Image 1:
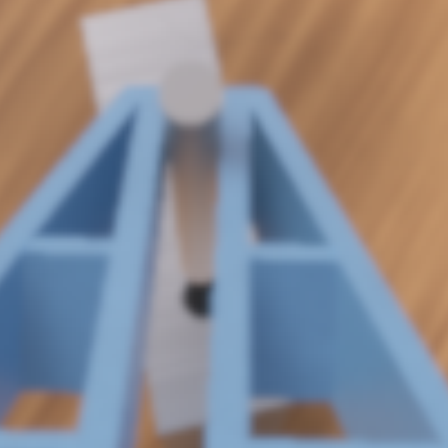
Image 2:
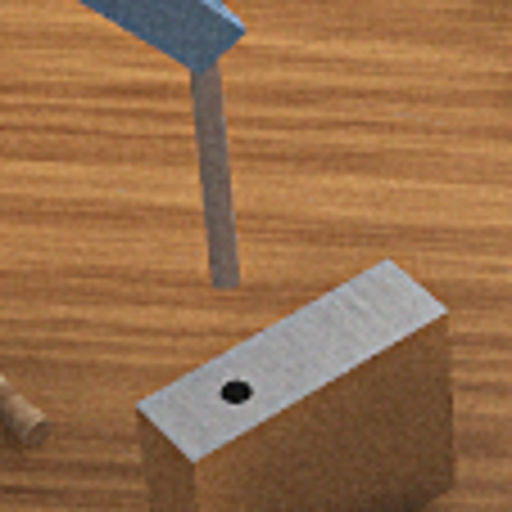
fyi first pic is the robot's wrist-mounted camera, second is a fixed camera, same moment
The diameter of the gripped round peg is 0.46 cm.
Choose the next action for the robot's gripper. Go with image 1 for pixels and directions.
It's lined up and straight, so guide it straight in.
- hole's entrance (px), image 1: (202, 297)
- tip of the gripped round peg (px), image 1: (200, 260)
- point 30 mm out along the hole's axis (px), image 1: (200, 252)
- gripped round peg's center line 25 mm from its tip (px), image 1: (197, 213)
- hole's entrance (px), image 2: (236, 392)
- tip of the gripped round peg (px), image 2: (225, 279)
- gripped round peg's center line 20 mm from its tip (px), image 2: (216, 183)
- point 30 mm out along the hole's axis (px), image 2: (222, 254)
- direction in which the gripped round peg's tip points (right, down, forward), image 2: [0.01, 0.78, 0.62]
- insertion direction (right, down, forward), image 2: [0.01, 0.78, 0.62]
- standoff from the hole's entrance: 25 mm
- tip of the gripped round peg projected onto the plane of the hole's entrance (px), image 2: (237, 391)
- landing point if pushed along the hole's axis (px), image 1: (202, 295)
